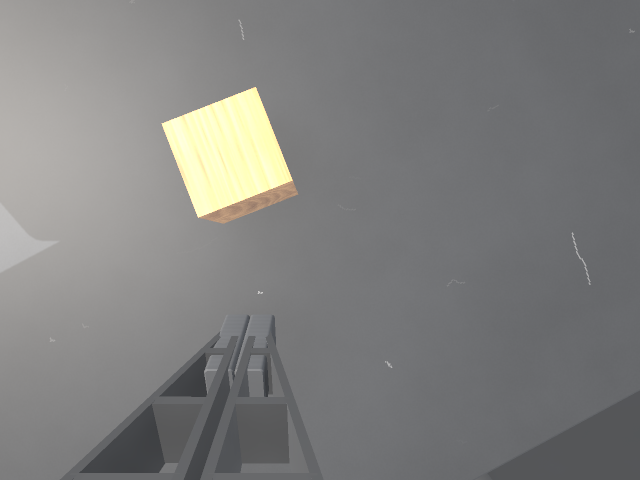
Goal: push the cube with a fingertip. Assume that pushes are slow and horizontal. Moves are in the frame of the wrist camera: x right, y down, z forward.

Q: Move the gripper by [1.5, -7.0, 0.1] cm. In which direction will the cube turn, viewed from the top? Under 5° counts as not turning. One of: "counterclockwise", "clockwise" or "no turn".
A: counterclockwise

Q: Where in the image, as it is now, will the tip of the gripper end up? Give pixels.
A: [287, 162]

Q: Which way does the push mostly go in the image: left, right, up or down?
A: up

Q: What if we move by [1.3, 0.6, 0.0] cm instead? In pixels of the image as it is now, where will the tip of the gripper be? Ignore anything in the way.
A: [283, 345]

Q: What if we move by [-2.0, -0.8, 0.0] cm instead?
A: [202, 312]

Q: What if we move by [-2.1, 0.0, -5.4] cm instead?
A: [138, 378]

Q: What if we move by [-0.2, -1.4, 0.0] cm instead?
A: [246, 297]

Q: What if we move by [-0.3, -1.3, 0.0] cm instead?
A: [244, 300]
